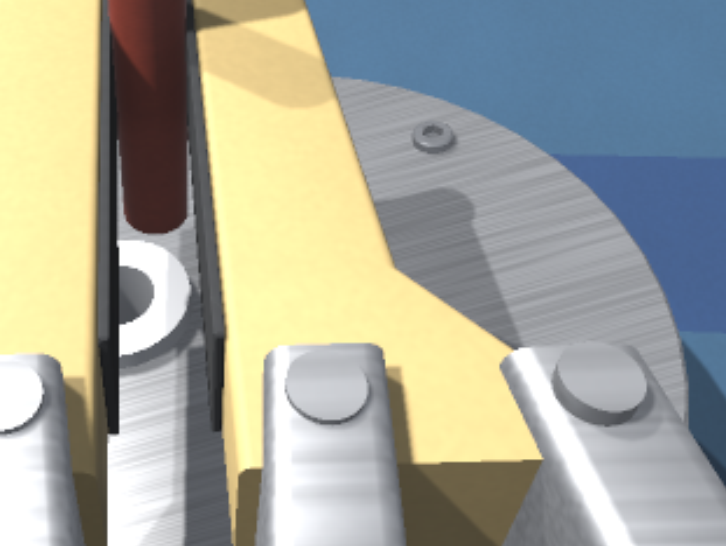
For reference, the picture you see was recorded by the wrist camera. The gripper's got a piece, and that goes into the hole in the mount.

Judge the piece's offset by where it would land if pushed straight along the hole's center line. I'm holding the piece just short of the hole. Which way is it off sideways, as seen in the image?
Right.

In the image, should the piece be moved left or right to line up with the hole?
Left

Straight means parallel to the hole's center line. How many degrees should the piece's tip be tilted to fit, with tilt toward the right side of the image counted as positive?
7°

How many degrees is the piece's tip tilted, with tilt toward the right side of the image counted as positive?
-7°

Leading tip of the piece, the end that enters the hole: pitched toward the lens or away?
Away

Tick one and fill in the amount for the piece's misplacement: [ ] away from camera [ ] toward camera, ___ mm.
Away from camera, 1.4 mm

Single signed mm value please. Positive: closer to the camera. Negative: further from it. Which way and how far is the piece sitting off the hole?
-1.4
